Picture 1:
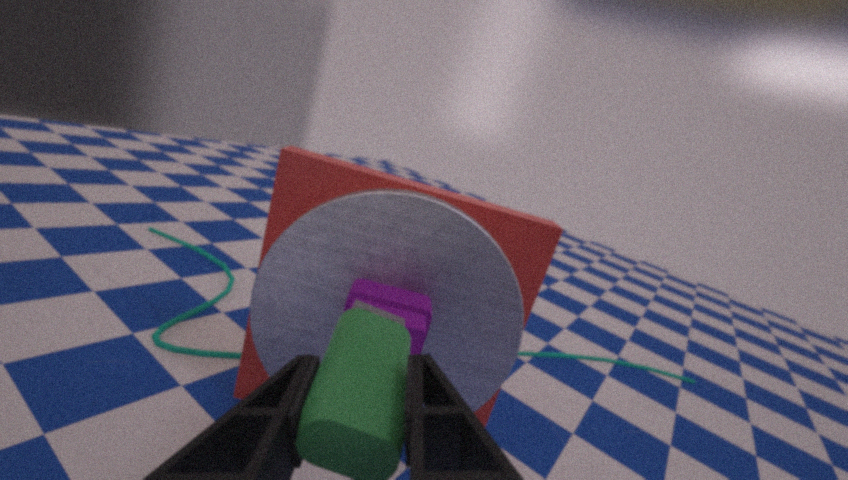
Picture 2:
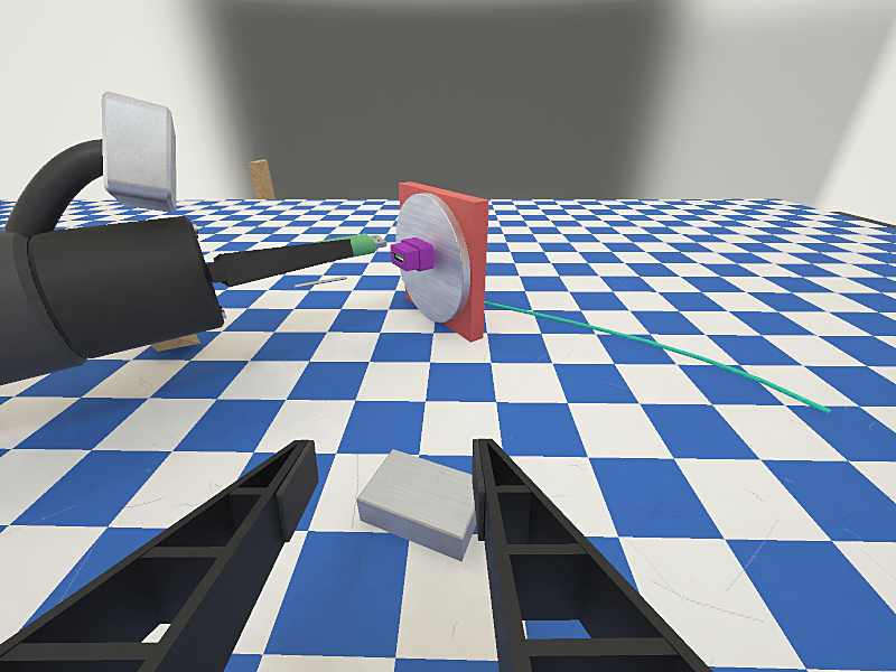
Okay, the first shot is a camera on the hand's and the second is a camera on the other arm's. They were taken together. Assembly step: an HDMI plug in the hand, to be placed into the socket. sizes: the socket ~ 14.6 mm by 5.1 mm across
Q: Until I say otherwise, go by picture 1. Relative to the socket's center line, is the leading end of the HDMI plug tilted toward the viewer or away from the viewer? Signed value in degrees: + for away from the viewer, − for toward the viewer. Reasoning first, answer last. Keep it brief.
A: Leading end at [377, 315]
30 mm back along its center line: [362, 384]
If it were straight, that would be at [362, 384]
The difference has a component of 0.0 px away from the viewer
At about 4.34 px/mm, that's 0.0 / 4.34 = 0.0 mm
Its rear end leans asin(0.0 / 30) = 0° that way
=> 0
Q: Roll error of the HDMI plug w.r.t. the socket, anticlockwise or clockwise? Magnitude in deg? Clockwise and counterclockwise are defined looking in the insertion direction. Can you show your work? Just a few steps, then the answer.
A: Across its leading end, its midline runs from [353, 306] to [401, 325]
Matched to the socket, that would run from [351, 309] to [403, 322]
So it's rolled about 8° clockwise
=> Clockwise, 8°
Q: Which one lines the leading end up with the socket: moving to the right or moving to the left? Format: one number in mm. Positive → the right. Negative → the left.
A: 2.6
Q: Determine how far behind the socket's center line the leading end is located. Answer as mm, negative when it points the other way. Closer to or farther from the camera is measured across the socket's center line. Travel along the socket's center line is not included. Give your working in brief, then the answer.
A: Picture 1: leading end at [377, 315], socket at [381, 342]
Picture 2: leading end at [382, 241], socket at [398, 257]
Let g be the gap along the axis, d the offset away from picture 1's camera, and s the offset to the right in picture 1
s ≈ -2.6 mm
In picture 1 it looks -6.5 mm out along the axis: 0.51 g + 0.86 d + 0.02 s = -6.5
In picture 2 it looks 8.1 mm out along the axis: 0.91 g + 0.11 d - 0.41 s = 8.1
Solving: g = 9.3 mm, d = -13.0 mm
=> -13.0
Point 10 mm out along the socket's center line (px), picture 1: [378, 361]
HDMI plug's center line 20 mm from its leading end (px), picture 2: [354, 245]
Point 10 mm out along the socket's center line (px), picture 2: [385, 260]
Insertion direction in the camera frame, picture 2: [0.83, -0.28, 0.49]
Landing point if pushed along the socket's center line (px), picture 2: [394, 238]
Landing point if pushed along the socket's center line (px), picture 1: [380, 300]
